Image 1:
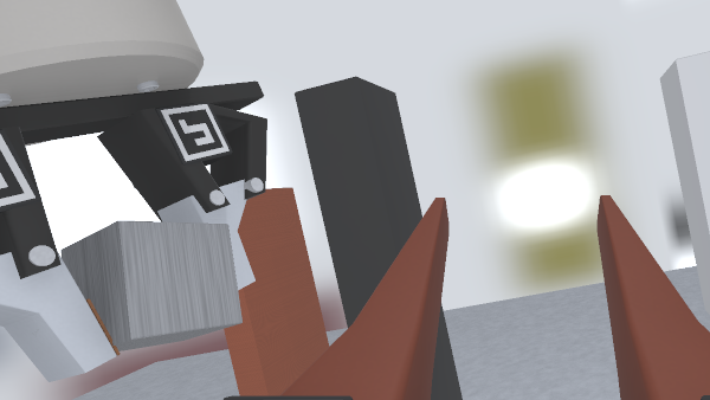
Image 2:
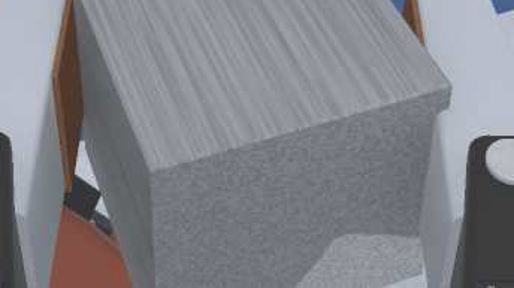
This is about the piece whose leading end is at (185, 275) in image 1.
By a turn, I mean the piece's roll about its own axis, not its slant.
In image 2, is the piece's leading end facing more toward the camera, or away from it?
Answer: away

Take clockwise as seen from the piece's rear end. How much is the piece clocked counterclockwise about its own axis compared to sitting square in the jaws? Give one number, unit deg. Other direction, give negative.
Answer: 21

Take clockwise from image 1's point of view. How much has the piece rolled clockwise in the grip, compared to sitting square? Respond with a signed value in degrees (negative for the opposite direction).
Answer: 21

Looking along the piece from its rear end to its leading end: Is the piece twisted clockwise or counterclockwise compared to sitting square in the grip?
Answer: counterclockwise

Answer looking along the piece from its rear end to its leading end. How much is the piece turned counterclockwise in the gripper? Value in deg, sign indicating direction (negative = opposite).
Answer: 21

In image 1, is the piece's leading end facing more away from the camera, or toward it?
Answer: toward
